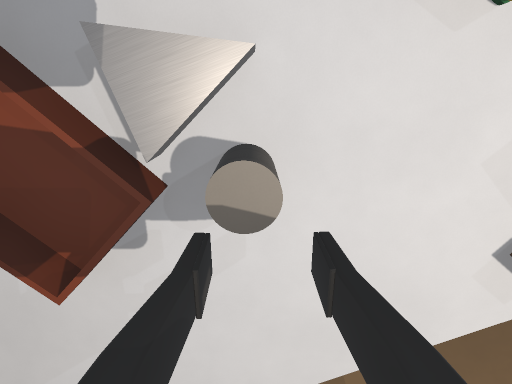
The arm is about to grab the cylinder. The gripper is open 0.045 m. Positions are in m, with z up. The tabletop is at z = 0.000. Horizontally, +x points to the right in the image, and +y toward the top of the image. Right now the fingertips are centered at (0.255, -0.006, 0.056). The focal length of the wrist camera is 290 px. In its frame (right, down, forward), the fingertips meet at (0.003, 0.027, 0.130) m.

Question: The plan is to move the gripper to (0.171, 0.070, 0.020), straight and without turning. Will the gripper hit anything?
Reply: Yes

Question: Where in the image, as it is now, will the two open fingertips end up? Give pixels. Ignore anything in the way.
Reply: (41, 74) and (135, 74)

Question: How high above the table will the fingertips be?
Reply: 0.020 m

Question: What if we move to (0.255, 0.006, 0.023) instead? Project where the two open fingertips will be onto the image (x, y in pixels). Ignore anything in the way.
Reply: (218, 200) and (301, 200)
